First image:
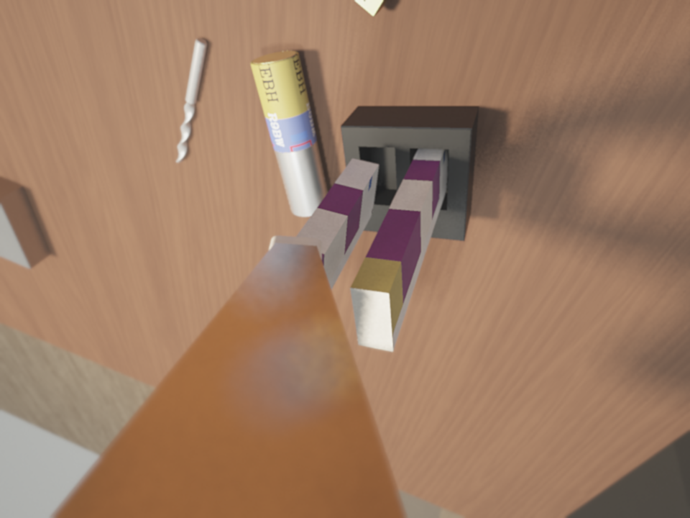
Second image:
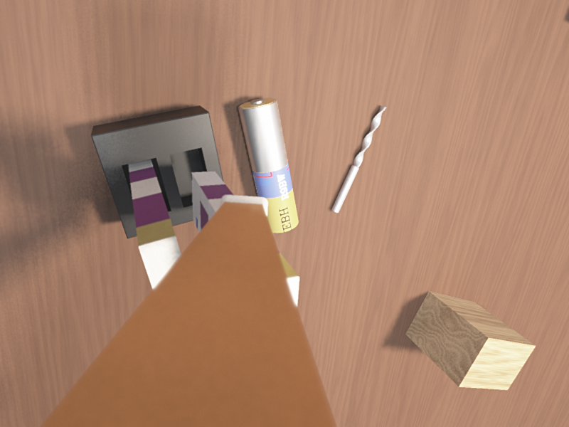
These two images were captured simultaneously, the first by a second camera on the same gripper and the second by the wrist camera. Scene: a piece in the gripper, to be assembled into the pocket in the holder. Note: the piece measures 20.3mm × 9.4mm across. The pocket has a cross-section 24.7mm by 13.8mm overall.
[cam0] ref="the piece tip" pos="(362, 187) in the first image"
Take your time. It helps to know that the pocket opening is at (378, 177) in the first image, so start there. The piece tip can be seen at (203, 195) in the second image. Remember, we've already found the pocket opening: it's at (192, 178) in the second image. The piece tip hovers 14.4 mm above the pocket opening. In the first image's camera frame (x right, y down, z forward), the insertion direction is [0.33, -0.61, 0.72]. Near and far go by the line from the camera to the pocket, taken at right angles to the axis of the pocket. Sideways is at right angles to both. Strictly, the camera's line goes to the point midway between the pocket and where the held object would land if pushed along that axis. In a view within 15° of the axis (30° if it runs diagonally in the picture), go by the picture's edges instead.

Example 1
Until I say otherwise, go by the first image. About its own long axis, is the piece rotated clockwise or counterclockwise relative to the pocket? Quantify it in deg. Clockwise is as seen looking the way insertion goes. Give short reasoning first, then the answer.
Across its tip, its midline runs from (350, 184) to (375, 190)
Matched to the pocket, that would run from (350, 186) to (375, 188)
So it's rolled about 11° clockwise
Answer: Clockwise, 11 deg

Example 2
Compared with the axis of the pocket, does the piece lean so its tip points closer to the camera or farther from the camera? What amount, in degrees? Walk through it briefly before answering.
Tip at (362, 187)
30 mm back along its center line: (332, 236)
If it were straight, that would be at (332, 236)
The difference has a component of 0.0 px closer to the camera
At about 2.44 px/mm, that's 0.0 / 2.44 = 0.0 mm
Its tail end leans asin(0.0 / 30) = 0° that way
Answer: 0 deg

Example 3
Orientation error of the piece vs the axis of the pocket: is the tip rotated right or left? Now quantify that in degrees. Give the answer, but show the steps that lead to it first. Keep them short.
Tip at (362, 187)
30 mm back along its center line: (332, 236)
If it were straight, that would be at (332, 236)
The difference has a component of 0.0 px left
At about 3.31 px/mm, that's 0.0 / 3.31 = 0.0 mm
Its tail end leans asin(0.0 / 30) = 0° that way
Answer: 0 deg

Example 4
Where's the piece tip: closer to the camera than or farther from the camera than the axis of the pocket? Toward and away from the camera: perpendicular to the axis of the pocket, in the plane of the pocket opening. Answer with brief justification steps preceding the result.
The first image: tip at (362, 187), pocket at (378, 177)
The second image: tip at (203, 195), pocket at (192, 178)
Let g be the gap along the axis, d the offset away from the first image's camera, and s the offset to the right in the first image
s ≈ -3.1 mm
In the first image it looks 5.7 mm out along the axis: 0.54 g + 0.84 d + 0.01 s = 5.7
In the second image it looks 8.4 mm out along the axis: 0.33 g - 0.64 d - 0.7 s = 8.4
Solving: g = 14.3 mm, d = -2.4 mm
Answer: Closer
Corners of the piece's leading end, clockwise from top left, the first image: (352, 158), (378, 164), (372, 213), (348, 207)
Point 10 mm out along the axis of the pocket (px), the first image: (371, 190)
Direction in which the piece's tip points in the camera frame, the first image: [0.33, -0.61, 0.72]
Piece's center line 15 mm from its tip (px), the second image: (211, 208)
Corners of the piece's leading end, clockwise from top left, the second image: (191, 172), (215, 171), (215, 217), (193, 219)
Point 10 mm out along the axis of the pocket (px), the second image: (196, 185)
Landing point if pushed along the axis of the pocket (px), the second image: (197, 185)
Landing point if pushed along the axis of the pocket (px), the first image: (374, 168)

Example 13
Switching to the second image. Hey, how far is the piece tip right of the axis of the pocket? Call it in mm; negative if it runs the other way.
0.4
